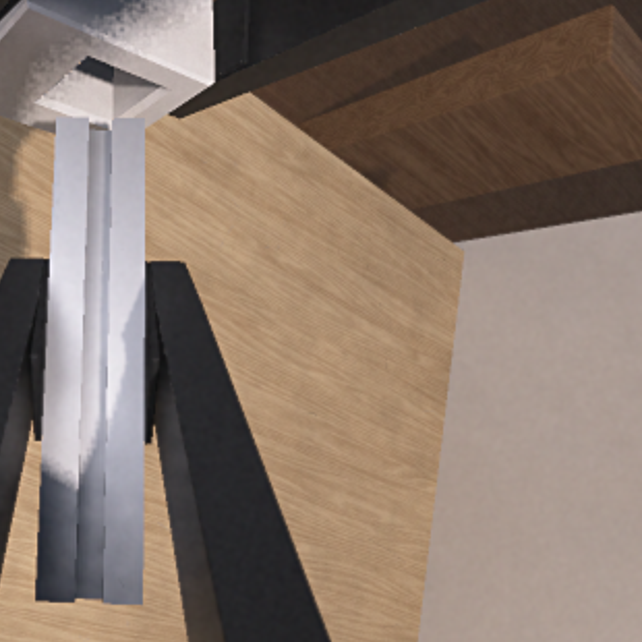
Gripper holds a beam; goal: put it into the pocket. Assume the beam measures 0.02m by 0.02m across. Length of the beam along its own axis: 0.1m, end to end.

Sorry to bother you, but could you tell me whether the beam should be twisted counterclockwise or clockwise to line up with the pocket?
Clockwise
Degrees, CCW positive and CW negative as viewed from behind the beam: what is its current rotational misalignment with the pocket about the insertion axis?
33°
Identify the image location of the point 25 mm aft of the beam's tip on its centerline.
[97, 237]
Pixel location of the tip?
[100, 139]
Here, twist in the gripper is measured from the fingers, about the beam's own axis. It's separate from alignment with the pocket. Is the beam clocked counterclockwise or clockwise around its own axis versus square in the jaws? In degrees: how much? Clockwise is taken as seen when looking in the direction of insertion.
0 degrees
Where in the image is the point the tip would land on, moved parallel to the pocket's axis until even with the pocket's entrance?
[101, 84]
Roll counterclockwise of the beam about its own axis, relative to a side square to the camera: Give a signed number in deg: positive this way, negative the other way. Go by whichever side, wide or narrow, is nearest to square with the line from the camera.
0
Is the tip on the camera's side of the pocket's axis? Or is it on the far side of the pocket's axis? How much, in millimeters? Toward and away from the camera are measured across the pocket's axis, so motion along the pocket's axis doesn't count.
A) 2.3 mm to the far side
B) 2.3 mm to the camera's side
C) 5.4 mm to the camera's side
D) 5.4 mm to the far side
C
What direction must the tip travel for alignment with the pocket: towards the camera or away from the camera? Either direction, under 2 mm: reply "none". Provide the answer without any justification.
away
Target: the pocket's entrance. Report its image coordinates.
[101, 96]
